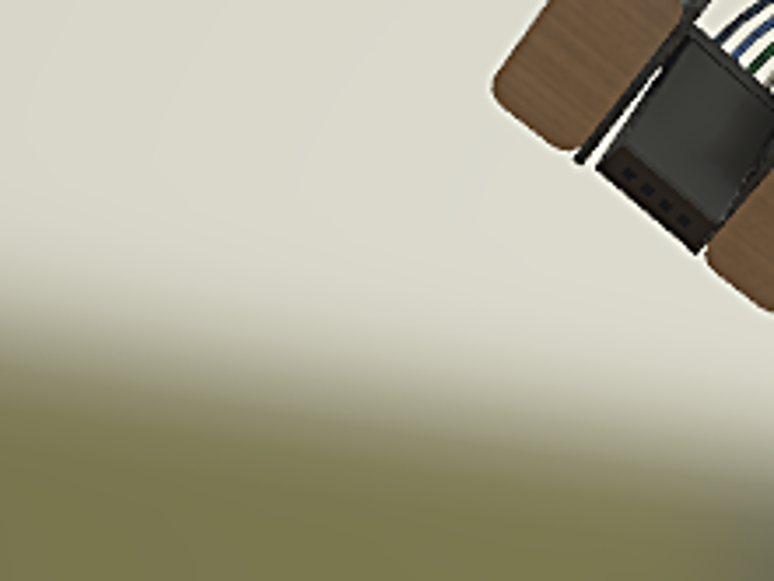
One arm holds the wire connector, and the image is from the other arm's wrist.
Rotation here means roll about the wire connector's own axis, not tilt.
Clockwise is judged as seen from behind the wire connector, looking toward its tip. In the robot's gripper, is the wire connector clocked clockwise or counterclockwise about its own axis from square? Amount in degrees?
Counterclockwise, 4.4°

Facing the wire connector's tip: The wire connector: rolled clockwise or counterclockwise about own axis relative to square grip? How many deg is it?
Clockwise, 4.4°
